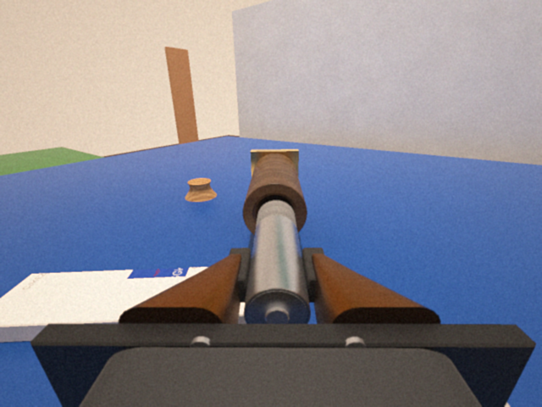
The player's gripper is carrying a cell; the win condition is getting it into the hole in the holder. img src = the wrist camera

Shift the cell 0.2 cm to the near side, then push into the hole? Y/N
No. That move goes the wrong way. Move the cell 0.2 cm to the far side. Then push it straight in.
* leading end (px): (276, 217)
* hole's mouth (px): (274, 214)
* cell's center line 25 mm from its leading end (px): (276, 240)
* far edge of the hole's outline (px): (274, 231)
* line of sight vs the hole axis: 25°
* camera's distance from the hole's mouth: 15.4 cm
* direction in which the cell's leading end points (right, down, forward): [0.02, -0.37, 0.93]
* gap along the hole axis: 0.9 cm
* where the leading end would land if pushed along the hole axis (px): (276, 210)
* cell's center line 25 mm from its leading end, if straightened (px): (276, 240)
